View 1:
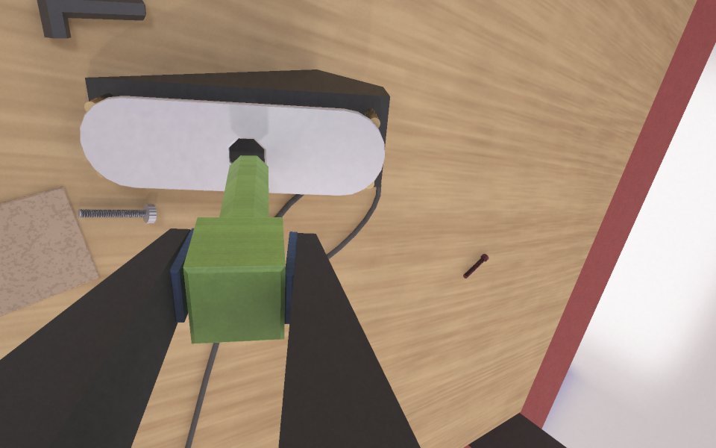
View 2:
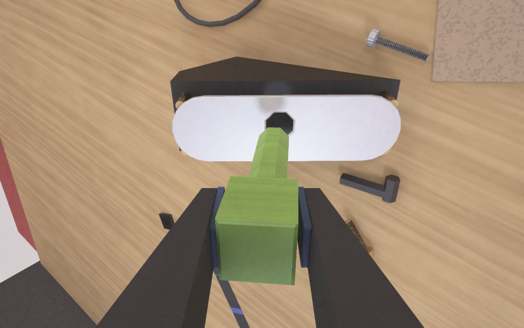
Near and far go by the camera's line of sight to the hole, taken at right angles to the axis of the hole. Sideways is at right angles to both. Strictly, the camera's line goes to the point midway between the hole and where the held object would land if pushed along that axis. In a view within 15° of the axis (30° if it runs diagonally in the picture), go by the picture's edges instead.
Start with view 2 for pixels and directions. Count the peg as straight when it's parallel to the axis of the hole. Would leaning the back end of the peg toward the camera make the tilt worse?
Yes

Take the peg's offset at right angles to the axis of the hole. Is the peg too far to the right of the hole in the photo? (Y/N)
N

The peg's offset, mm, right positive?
-4 mm

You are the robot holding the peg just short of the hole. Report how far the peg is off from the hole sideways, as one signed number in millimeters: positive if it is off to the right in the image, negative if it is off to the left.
-4 mm

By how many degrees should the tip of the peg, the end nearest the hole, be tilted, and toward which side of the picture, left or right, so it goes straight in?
5° to the left

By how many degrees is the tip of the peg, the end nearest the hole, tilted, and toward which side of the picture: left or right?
5° to the right

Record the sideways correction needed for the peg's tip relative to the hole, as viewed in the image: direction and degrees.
Left, 5°
